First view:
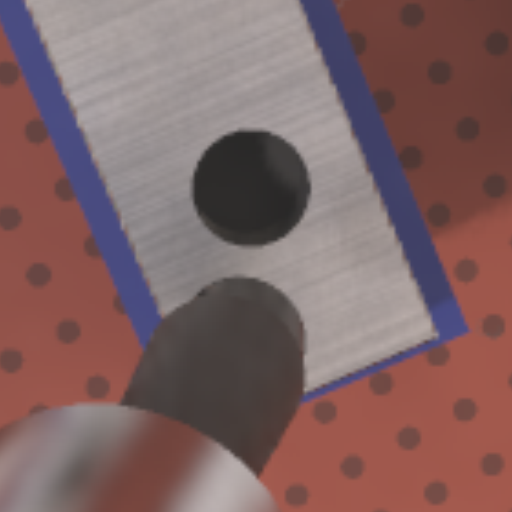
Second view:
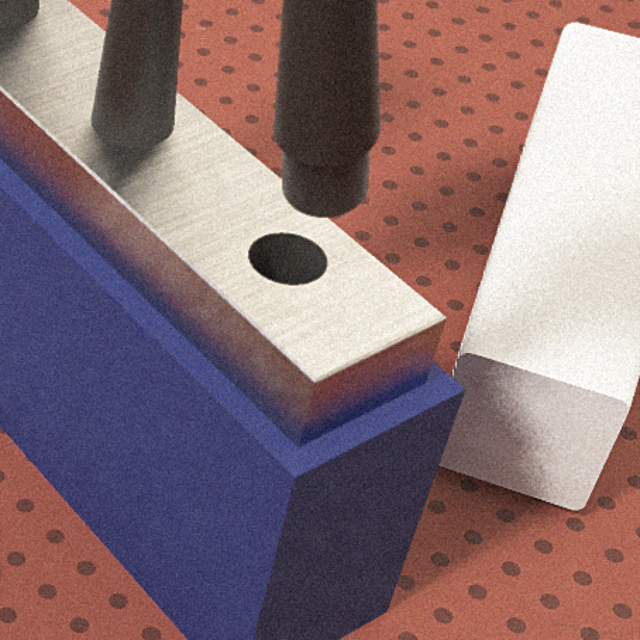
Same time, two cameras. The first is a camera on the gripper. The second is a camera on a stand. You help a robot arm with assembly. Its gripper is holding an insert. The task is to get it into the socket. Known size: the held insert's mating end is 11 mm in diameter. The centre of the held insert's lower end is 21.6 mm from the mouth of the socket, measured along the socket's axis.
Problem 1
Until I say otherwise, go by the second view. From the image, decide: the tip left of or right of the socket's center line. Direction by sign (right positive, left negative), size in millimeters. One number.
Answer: 2.8

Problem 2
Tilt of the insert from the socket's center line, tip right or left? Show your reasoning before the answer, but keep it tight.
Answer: Tip at [324, 188]
20 mm back along its center line: [327, 73]
If it were straight, that would be at [354, 60]
The difference has a component of 23.3 px left
At about 8.39 px/mm, that's 23.3 / 8.39 = 2.8 mm
Its back end leans asin(2.8 / 20) = 8° that way, so its tip points right
=> Right

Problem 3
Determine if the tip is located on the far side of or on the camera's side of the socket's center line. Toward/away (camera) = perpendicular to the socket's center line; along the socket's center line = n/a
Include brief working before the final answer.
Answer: Tip at [324, 188], socket at [287, 258]
Gap along the axis ≈ 21.6 mm
Pushed straight in, it lands at [296, 308]
Its miss has a component of 47.5 px towards the camera
Scale that way ≈ 4.66 px/mm
Offset = 47.5 / 4.66 = 10.2 mm
=> Camera's side

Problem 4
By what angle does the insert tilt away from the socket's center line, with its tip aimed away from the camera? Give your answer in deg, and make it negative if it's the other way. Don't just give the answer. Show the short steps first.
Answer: Tip at [324, 188]
20 mm back along its center line: [327, 73]
If it were straight, that would be at [354, 60]
The difference has a component of 15.0 px towards the camera
At about 4.73 px/mm, that's 15.0 / 4.73 = 3.2 mm
Its back end leans asin(3.2 / 20) = 9° that way, so its tip points away from the camera
=> 9
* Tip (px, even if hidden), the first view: [242, 337]
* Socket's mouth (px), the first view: [251, 188]
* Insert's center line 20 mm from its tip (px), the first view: [204, 410]
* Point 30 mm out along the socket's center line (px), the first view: [272, 230]
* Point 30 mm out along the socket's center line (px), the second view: [325, 86]
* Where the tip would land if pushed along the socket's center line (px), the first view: [230, 294]
